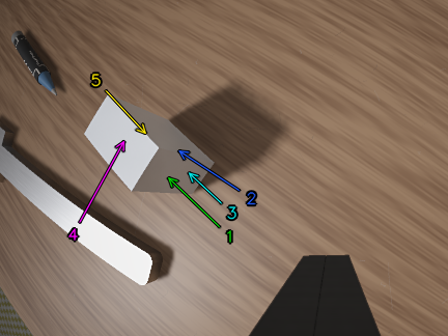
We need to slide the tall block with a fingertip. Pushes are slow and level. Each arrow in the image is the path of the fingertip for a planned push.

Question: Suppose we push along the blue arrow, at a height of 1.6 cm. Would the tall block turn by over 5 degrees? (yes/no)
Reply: yes
